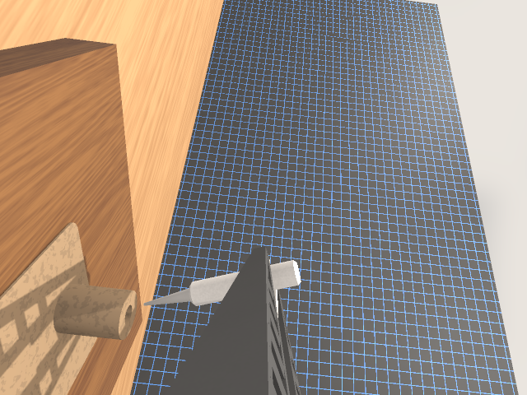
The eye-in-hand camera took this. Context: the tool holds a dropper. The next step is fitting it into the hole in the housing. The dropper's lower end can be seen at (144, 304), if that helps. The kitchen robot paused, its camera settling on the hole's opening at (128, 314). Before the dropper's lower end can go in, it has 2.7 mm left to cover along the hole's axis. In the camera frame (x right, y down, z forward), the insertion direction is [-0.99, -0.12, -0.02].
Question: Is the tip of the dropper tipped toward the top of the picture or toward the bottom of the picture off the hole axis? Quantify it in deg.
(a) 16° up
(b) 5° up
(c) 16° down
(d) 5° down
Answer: c

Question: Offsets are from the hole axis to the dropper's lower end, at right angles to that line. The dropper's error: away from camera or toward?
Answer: Away from the camera.

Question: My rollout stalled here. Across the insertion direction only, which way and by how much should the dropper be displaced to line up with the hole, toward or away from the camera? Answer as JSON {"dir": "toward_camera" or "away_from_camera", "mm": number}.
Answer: {"dir": "toward_camera", "mm": 8.2}

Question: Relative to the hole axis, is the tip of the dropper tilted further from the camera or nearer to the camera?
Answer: Further

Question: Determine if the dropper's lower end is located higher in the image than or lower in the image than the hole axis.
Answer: Higher

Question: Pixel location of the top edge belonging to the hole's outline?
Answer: (130, 305)

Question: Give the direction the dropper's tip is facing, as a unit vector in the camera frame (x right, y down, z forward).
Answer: [-0.97, 0.23, 0.12]

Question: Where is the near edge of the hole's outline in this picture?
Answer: (125, 314)

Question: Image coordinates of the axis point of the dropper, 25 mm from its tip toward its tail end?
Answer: (204, 291)

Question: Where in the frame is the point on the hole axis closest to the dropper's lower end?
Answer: (135, 315)

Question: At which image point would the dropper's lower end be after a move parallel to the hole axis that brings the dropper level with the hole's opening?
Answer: (137, 303)

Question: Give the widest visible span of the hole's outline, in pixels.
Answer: 20 px

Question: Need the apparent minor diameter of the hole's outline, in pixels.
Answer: 6 px

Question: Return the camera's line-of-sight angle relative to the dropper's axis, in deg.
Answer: 62°
